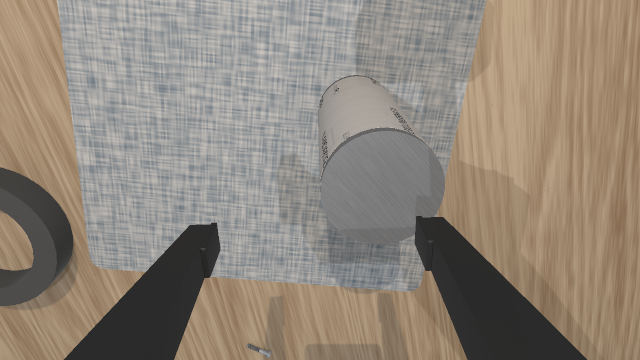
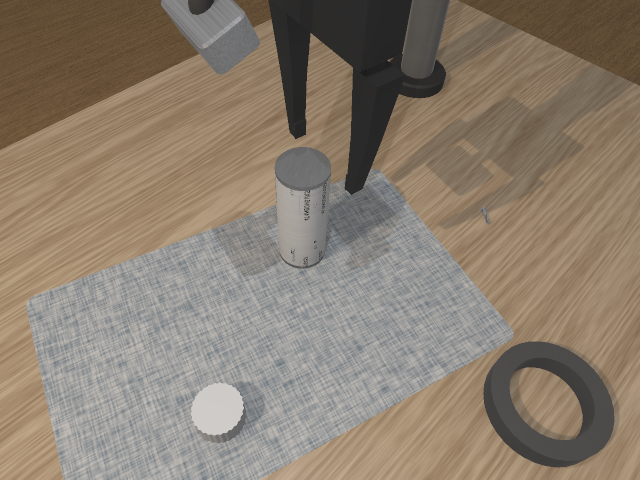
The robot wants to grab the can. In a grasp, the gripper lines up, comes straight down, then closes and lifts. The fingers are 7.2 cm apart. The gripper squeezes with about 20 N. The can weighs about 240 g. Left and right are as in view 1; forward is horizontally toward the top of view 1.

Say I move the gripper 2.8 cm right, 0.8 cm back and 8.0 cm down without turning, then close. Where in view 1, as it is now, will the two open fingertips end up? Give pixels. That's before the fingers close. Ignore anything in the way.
[301, 173] and [433, 169]

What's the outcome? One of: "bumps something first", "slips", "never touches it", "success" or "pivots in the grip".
success
